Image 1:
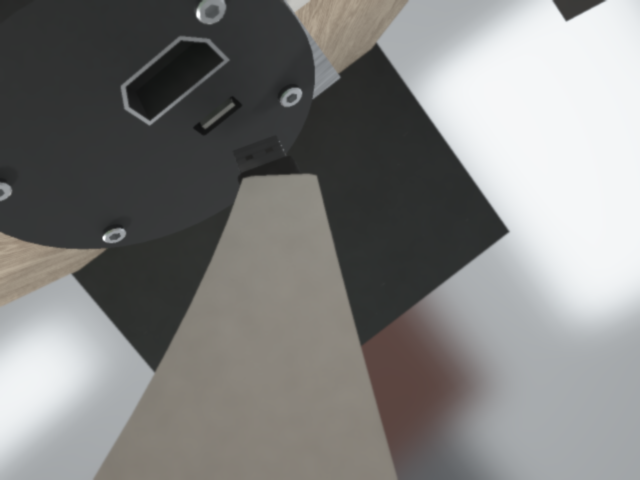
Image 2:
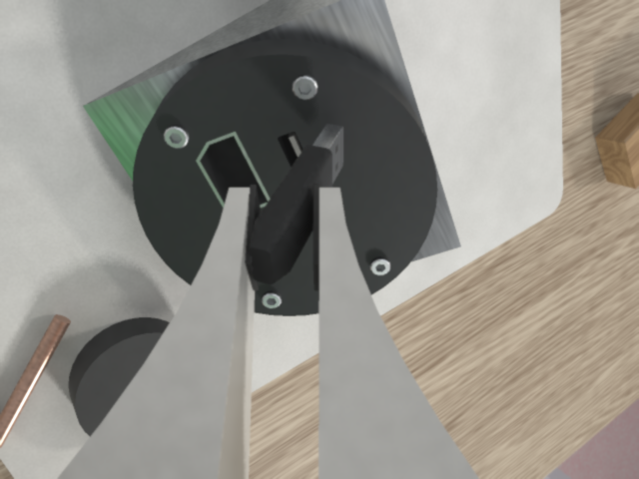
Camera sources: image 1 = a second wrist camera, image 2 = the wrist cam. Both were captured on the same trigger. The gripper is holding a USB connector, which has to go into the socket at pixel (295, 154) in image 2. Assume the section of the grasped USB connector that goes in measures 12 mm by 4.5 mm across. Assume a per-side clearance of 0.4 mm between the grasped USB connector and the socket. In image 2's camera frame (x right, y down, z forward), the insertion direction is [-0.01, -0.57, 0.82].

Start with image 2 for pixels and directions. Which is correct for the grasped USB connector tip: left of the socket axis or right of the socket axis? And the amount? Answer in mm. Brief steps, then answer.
Tip at (335, 144), socket at (295, 154)
Gap along the axis ≈ 6.0 mm
Pushed straight in, it lands at (334, 134)
Its miss has a component of 39.6 px right
Scale that way ≈ 3.74 px/mm
Offset = 39.6 / 3.74 = 10.6 mm
So: right, 10.6 mm
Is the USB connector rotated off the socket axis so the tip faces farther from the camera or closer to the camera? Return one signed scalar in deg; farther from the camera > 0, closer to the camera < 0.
-7
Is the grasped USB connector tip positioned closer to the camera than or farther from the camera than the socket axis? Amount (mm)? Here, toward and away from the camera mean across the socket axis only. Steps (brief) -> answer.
Image 2: tip at (335, 144), socket at (295, 154)
Image 1: tip at (256, 149), socket at (217, 116)
Let g be the gap along the axis, d the offset away from image 2's camera, and s the offset to the right in image 2
s ≈ 10.6 mm
In image 2 it looks -3.1 mm out along the axis: 0.45 g + 0.89 d - 0.07 s = -3.1
In image 1 it looks 11.8 mm out along the axis: 0.76 g - 0.07 d + 0.64 s = 11.8
Solving: g = 6.1 mm, d = -5.7 mm
So: closer, 5.7 mm
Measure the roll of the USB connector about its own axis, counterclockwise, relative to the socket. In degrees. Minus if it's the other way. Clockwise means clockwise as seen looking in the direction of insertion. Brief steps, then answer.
Across its tip, its midline runs from (326, 143) to (343, 146)
Matched to the socket, that would run from (327, 146) to (343, 143)
So it's rolled about 21° clockwise
So: -21
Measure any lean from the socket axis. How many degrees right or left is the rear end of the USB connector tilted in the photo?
20° left.
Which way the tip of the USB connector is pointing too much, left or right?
It points too much to the right.
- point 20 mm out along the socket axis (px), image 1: (251, 176)
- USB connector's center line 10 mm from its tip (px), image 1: (265, 170)
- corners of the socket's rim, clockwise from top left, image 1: (191, 127), (232, 95), (243, 105), (204, 136)
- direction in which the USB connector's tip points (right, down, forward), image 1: [-0.31, -0.62, 0.72]
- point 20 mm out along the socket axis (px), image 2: (292, 192)
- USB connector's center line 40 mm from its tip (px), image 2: (274, 244)
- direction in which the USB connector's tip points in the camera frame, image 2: [0.33, -0.63, 0.70]
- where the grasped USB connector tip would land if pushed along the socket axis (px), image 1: (247, 132)
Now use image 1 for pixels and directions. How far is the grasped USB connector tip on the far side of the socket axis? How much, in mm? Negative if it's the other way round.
11.3
